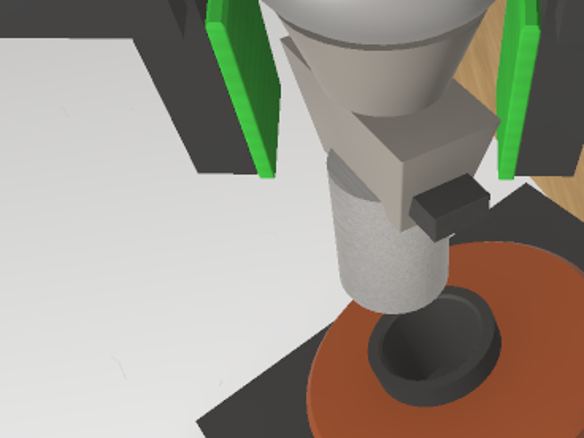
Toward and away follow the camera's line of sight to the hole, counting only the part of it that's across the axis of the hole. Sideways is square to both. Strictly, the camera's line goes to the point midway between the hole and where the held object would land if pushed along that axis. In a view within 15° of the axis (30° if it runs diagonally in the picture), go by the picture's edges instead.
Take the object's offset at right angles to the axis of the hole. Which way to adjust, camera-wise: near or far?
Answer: Far.

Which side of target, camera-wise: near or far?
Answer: Near.

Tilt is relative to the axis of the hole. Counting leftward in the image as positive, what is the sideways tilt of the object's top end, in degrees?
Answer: -17°

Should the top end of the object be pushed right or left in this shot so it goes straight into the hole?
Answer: Left.

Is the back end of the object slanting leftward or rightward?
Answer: It slants rightward.
